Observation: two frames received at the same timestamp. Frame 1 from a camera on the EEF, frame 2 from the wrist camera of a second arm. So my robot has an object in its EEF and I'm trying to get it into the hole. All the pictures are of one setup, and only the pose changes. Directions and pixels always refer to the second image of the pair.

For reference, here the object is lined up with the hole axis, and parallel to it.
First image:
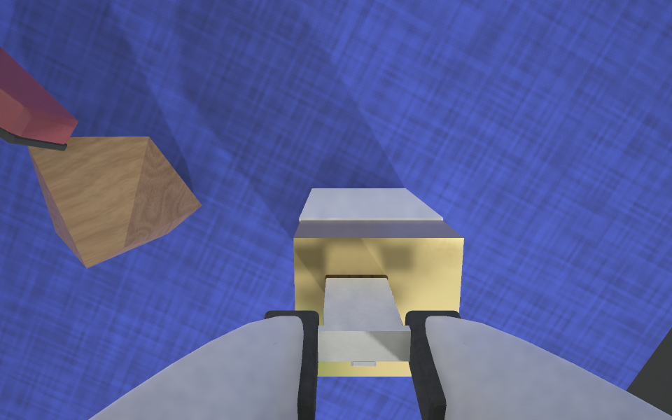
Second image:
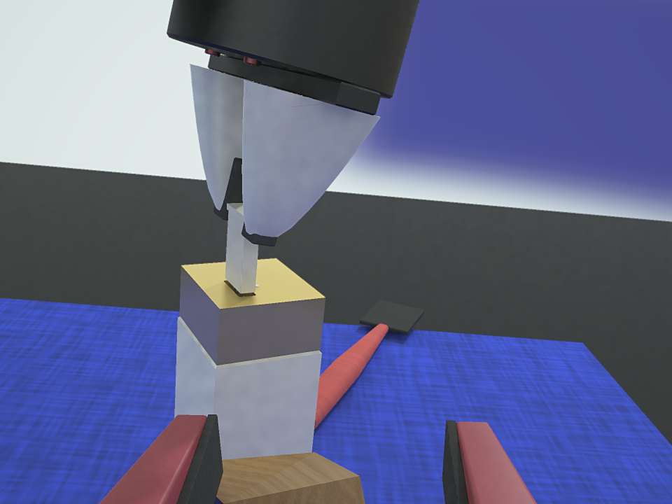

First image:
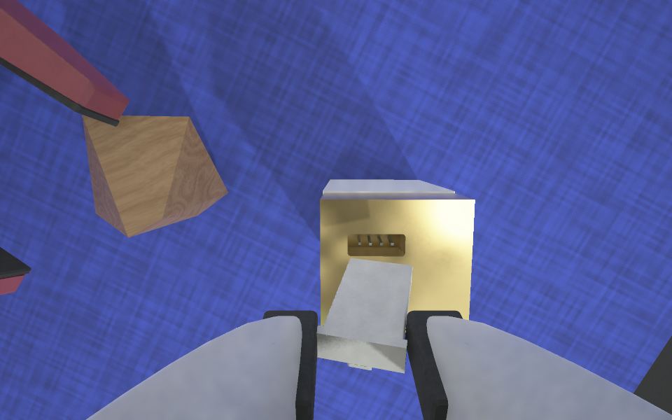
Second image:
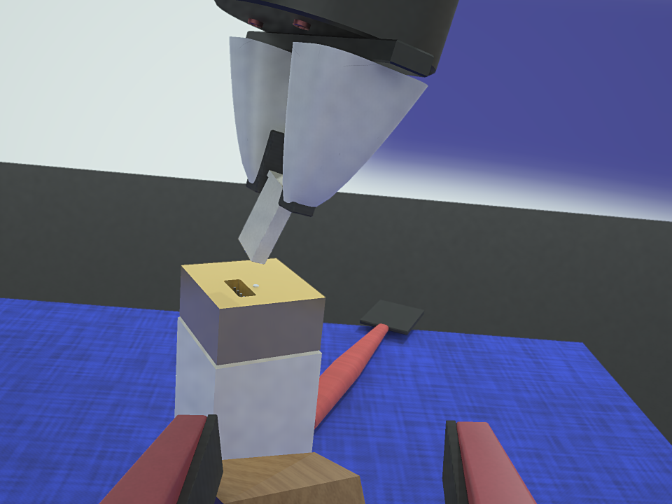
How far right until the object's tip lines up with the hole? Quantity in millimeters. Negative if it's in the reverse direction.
-3.0

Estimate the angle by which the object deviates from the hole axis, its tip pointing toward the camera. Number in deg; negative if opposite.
-6

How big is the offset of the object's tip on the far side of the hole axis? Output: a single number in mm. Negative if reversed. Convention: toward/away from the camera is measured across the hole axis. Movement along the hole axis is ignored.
1.3

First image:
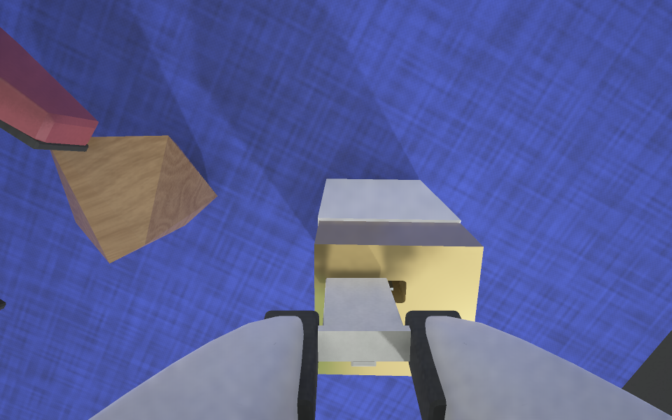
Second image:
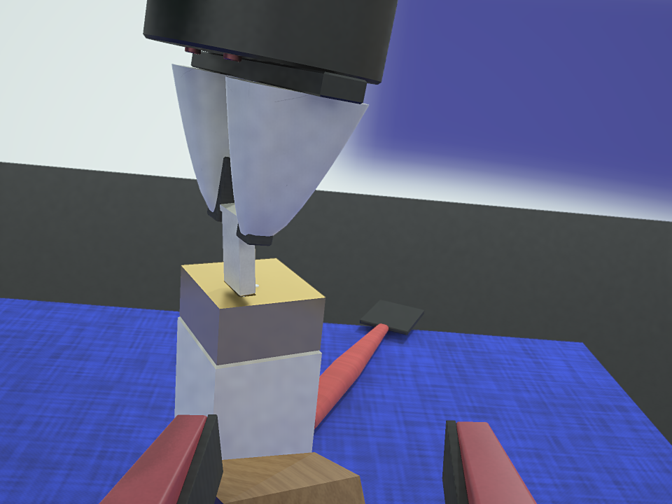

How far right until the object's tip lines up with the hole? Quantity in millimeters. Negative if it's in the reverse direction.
0.1

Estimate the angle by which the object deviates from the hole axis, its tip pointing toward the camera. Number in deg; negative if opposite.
-1

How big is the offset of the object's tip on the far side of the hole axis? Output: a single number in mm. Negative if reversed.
-5.2

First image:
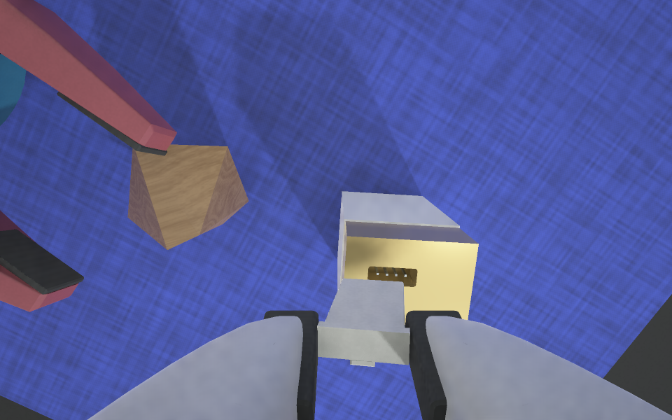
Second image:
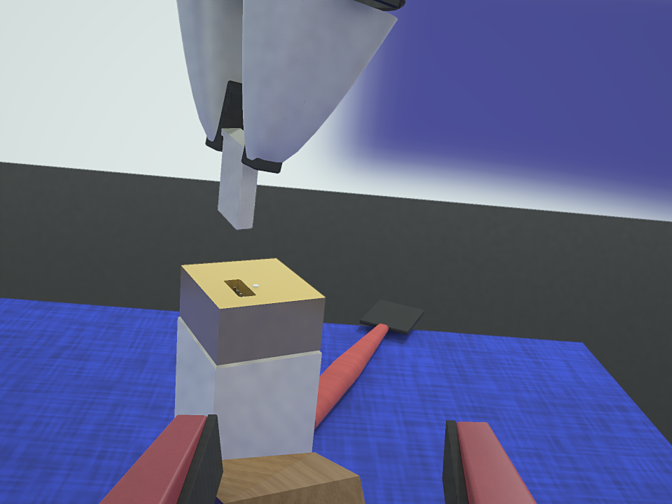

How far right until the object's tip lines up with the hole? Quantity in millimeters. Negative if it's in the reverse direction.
2.9

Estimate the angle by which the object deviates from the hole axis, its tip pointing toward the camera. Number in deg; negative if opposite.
-9

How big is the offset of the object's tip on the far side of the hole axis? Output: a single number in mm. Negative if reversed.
-11.3

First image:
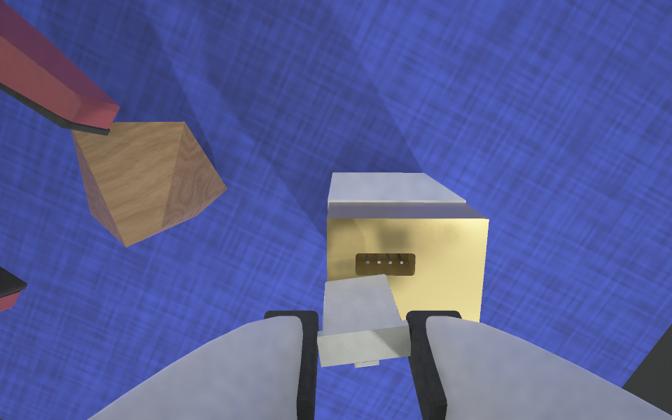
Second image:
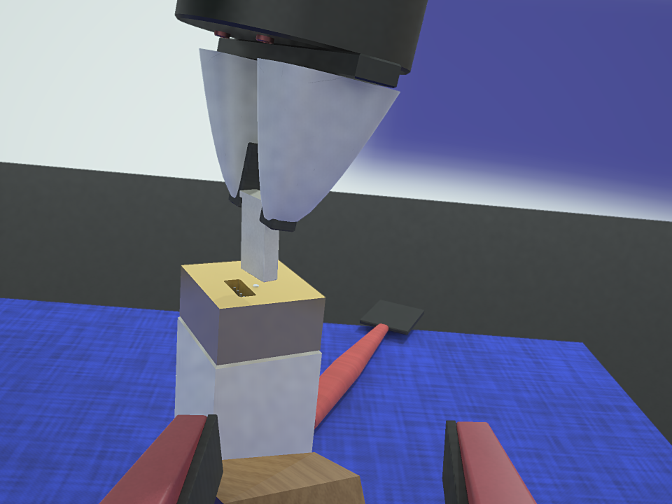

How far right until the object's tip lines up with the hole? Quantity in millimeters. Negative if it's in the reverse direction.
-6.0

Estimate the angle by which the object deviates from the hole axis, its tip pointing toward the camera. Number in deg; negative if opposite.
0

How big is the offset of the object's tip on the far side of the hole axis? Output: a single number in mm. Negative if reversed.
-5.9

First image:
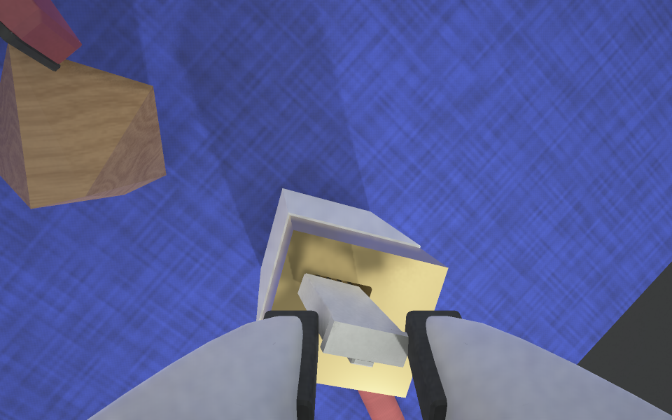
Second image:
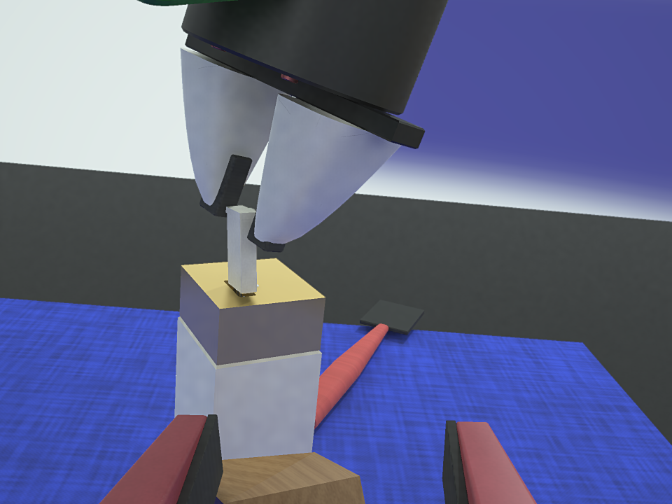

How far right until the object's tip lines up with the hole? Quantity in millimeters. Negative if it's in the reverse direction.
-0.9

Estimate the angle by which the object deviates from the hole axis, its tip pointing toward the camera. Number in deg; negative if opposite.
7

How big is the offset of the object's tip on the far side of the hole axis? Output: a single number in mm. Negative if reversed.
-3.0
